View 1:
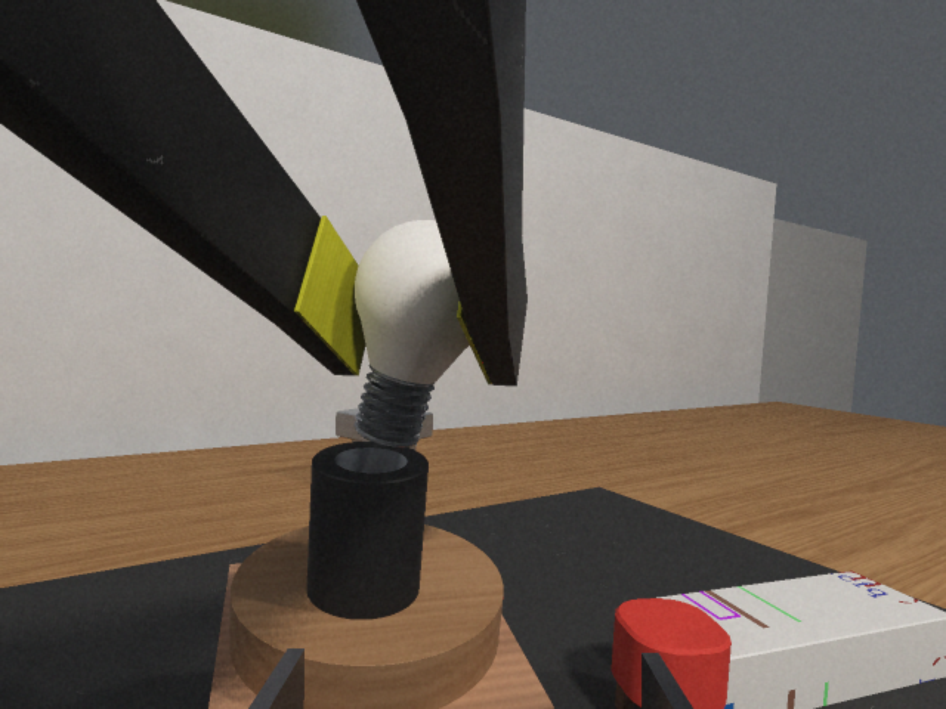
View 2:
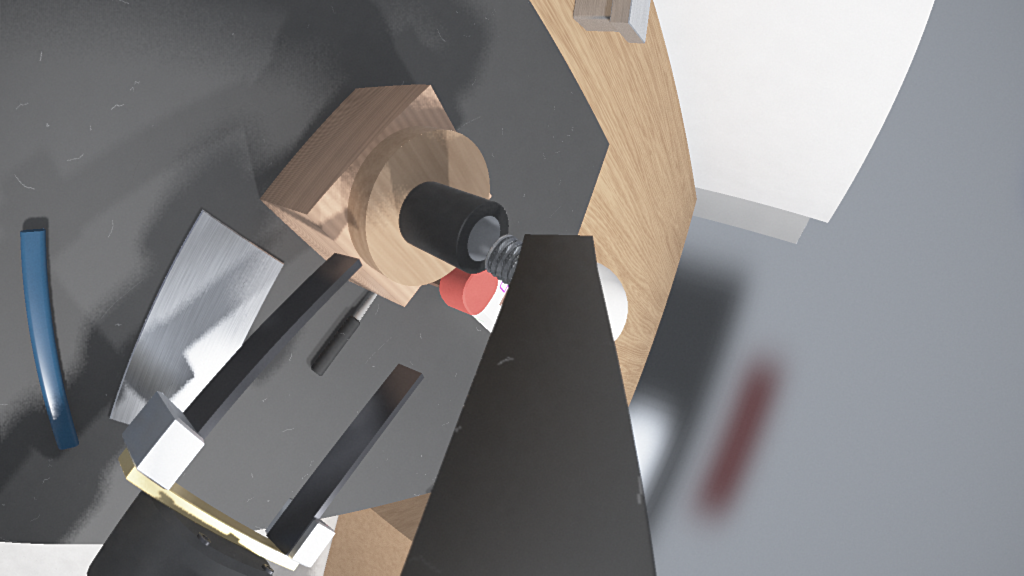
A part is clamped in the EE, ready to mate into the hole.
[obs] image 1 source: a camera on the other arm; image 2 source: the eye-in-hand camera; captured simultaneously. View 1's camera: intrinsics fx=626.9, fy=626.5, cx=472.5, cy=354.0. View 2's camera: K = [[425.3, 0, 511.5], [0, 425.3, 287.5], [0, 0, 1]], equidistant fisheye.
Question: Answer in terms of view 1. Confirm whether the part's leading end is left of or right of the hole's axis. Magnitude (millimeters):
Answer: right, 3.2 mm

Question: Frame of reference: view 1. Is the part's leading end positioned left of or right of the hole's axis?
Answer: right

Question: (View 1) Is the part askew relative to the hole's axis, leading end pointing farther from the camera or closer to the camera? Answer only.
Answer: farther

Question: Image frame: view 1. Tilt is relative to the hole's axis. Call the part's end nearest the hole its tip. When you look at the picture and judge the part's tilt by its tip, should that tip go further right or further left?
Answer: The tip should go further right.

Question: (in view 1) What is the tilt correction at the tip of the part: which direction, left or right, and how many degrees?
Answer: Right, 11°

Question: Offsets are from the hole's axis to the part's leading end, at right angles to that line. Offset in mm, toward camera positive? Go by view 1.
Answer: 1.1 mm

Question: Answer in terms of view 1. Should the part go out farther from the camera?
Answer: Yes
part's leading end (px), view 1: (385, 434)
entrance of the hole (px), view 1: (371, 459)
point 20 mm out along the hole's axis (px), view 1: (375, 382)
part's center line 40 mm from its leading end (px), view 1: (429, 279)
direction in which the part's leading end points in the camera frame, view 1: [-0.28, 0.93, 0.21]
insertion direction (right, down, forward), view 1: [-0.08, 0.98, 0.18]
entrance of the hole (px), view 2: (484, 238)
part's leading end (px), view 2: (499, 252)
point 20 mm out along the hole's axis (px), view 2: (525, 256)
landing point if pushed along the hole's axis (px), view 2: (484, 246)
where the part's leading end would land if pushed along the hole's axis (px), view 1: (384, 461)
